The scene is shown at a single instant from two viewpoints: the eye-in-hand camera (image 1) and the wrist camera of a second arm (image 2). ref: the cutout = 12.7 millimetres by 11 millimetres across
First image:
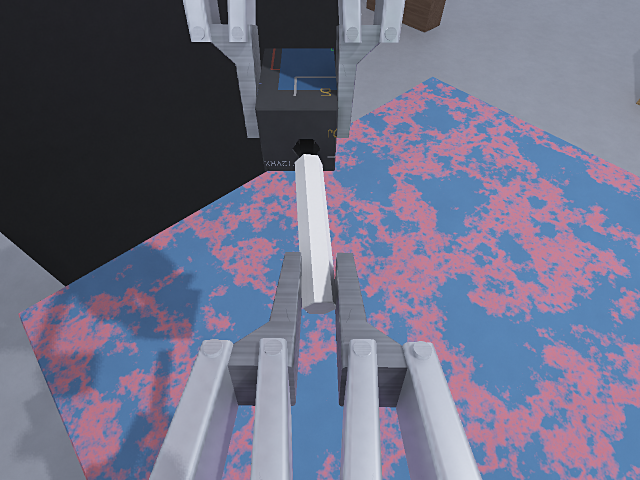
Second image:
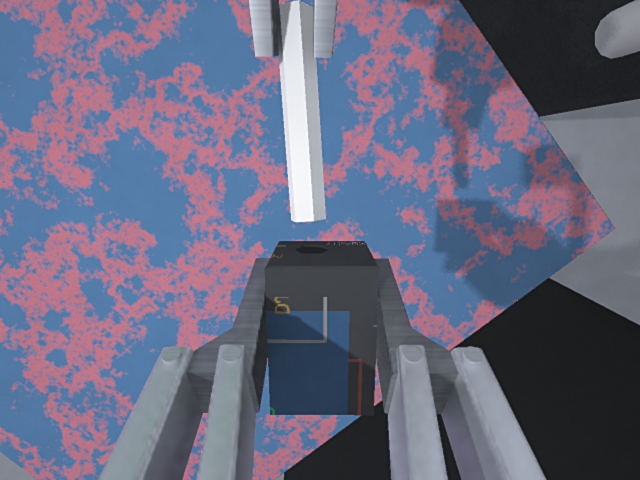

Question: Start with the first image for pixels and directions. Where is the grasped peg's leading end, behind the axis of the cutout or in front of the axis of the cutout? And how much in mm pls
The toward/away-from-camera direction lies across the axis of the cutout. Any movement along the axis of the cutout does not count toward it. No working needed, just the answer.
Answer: 1.1 mm in front
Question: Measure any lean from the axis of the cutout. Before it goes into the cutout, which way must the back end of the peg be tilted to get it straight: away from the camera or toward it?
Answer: The back end must be tilted 4° toward the camera.
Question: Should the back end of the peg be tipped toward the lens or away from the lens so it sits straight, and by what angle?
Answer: Toward the lens, 4°
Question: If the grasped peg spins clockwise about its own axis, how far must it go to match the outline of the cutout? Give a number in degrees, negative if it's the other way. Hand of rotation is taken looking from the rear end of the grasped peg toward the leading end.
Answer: -11
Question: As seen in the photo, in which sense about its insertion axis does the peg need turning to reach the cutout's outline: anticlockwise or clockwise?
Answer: anticlockwise
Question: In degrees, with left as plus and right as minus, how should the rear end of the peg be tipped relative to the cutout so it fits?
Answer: +4°
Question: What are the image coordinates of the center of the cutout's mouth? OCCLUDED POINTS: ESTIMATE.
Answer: [306, 149]
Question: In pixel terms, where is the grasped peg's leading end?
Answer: [308, 163]
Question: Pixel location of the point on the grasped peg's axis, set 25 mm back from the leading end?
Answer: [312, 208]
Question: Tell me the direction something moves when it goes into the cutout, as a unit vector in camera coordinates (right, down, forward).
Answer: [-0.01, -0.81, 0.59]
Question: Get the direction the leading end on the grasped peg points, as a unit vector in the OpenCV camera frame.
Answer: [-0.08, -0.85, 0.53]
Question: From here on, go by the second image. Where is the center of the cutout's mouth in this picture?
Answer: [311, 249]
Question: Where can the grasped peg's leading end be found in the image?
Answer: [308, 220]
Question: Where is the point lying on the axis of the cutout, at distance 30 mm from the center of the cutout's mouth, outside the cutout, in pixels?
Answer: [311, 163]
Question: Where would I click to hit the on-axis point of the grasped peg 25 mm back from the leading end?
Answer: [303, 146]
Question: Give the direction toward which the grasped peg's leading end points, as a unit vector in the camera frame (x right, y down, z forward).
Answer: [0.06, 0.99, 0.15]
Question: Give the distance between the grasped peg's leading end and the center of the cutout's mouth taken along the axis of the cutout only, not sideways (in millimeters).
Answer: 10.6
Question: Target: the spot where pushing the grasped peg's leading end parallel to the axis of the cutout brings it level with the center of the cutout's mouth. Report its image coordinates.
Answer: [308, 249]
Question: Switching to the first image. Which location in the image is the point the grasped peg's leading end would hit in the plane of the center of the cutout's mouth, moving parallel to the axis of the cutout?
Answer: [308, 147]
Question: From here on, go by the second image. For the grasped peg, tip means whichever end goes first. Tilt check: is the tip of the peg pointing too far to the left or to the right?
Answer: right
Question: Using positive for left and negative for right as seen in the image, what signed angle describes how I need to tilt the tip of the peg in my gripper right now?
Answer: 3°
